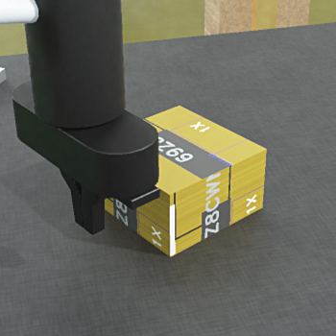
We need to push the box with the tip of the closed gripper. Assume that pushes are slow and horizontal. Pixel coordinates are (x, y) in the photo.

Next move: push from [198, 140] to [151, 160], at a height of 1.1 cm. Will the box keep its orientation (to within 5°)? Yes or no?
No
